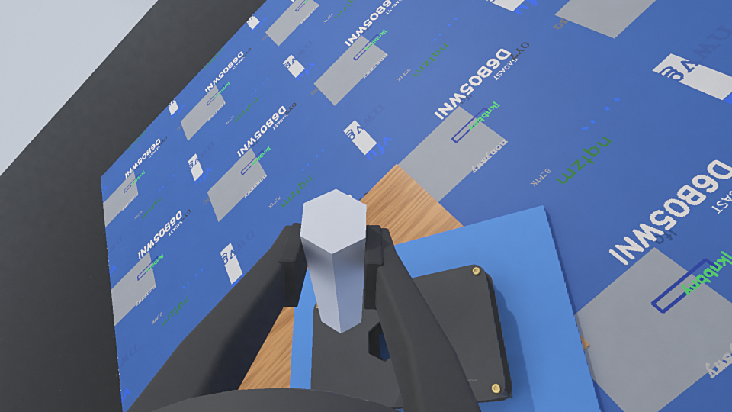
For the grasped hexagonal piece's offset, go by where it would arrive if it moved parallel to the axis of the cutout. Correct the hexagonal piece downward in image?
Yes
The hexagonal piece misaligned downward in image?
No
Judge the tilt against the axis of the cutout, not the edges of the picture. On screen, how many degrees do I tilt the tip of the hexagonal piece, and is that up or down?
14°, up
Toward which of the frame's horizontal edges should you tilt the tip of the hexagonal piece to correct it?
Toward the top edge
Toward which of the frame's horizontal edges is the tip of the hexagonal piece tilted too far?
Toward the bottom edge
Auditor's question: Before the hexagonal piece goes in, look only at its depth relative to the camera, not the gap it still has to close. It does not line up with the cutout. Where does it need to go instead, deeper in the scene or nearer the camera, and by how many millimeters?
Nearer the camera, 3.9 mm
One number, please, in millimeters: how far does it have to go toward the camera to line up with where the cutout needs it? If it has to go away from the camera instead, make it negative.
+3.9 mm
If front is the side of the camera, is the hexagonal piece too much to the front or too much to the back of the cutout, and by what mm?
Too much to the back, 3.9 mm.
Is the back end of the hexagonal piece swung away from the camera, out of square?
No
